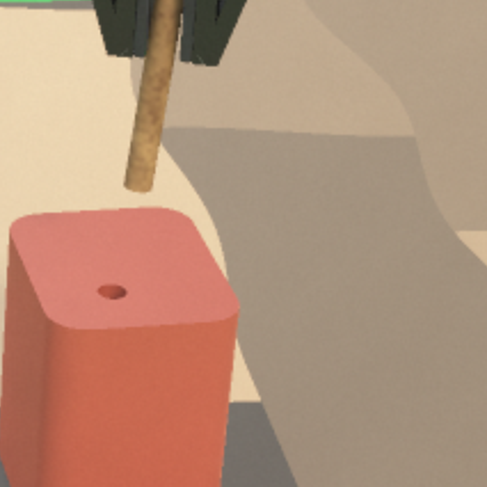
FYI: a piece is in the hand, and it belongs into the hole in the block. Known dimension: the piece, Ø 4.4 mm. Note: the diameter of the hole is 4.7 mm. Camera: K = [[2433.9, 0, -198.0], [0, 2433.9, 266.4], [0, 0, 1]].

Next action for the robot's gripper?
Swing the piece's rear end 5° to the left and 5° toward the viewer, pivoting on its bottom. Shift the piece 2.6 mm to the left. Then slide it straight in.
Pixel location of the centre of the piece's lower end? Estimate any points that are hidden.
(137, 187)
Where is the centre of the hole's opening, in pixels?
(112, 291)
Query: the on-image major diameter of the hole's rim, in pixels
30 px
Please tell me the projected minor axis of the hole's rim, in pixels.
15 px
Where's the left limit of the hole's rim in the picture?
(97, 290)
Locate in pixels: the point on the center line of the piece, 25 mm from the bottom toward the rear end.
(163, 33)
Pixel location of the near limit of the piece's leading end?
(137, 192)
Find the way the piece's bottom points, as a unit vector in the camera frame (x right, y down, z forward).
[-0.10, 0.90, 0.42]
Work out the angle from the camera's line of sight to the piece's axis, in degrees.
68°
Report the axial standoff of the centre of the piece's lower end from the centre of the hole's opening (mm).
19.1 mm
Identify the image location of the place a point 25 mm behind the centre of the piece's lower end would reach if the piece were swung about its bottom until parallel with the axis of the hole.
(149, 37)
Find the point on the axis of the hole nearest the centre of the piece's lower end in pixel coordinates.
(120, 184)
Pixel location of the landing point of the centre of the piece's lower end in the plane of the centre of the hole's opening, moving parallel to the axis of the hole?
(129, 294)
